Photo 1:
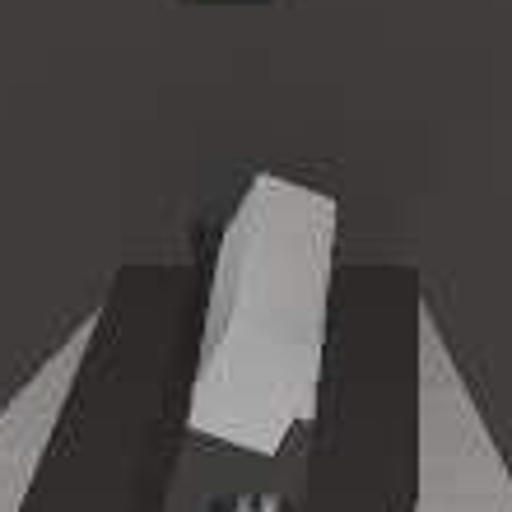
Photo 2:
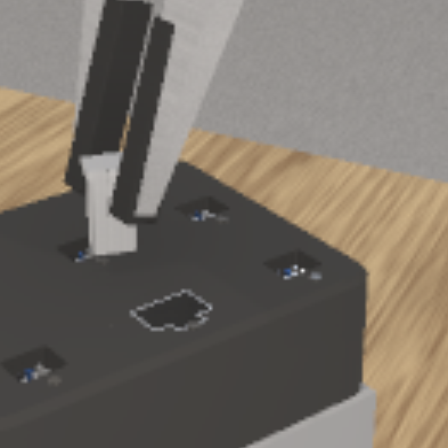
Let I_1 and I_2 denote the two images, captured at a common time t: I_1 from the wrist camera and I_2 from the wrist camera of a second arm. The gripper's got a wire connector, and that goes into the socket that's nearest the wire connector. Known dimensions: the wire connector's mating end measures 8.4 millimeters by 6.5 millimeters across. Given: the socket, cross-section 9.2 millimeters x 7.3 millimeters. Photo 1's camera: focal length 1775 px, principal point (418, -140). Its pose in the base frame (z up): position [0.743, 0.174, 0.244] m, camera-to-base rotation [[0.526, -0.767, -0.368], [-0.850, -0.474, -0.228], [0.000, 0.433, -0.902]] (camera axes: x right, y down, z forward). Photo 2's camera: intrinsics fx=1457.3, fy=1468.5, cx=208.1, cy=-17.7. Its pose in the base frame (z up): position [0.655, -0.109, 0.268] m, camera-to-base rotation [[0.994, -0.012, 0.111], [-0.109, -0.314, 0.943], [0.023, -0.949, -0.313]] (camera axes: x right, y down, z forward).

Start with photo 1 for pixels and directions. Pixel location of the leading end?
(278, 224)

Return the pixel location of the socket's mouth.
(240, 268)

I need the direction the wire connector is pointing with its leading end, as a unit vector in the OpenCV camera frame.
[0.03, -0.45, 0.89]

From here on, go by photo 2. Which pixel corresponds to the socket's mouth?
(84, 248)

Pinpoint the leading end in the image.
(113, 246)

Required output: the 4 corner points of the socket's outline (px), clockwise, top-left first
(53, 247), (94, 233), (115, 248), (74, 262)

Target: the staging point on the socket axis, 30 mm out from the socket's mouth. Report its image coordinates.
(84, 101)

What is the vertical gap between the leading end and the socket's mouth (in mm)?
0.3 mm

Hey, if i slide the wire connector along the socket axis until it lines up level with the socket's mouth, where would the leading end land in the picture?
(113, 247)

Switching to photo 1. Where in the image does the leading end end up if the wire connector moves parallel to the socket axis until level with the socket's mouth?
(278, 222)

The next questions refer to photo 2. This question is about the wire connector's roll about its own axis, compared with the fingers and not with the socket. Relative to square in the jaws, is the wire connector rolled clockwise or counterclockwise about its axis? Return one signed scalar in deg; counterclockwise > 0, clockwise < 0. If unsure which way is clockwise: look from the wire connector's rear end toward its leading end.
-25

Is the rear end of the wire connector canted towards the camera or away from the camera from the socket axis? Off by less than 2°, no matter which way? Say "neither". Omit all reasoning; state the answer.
neither

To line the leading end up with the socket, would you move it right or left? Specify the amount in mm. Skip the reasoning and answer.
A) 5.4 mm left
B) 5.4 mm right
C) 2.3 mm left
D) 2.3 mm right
A

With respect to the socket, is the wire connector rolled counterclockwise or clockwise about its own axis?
clockwise

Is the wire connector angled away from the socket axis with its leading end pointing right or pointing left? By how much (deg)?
right, 2°

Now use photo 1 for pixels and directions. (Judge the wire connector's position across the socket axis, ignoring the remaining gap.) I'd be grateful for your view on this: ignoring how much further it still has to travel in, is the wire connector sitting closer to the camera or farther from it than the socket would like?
closer
